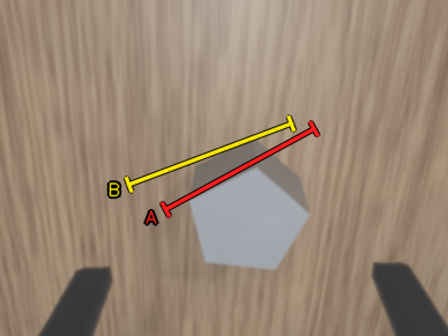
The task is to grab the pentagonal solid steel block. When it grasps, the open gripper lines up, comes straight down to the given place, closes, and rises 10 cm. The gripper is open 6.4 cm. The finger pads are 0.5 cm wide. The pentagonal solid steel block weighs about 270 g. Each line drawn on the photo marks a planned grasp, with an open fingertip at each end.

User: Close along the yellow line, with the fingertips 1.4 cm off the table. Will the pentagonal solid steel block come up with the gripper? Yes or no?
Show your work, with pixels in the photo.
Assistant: Open fingertips: (128, 184) and (291, 123)
Way in: clear.
Between the pads: nothing. They close 0.3 cm to the side of it.
Answer: No
